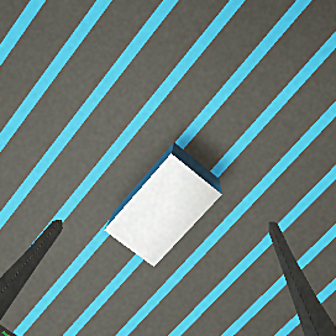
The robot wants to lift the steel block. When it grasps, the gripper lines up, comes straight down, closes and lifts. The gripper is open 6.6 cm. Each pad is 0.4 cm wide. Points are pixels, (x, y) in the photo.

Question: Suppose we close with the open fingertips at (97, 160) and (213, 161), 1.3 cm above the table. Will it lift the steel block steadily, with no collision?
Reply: No
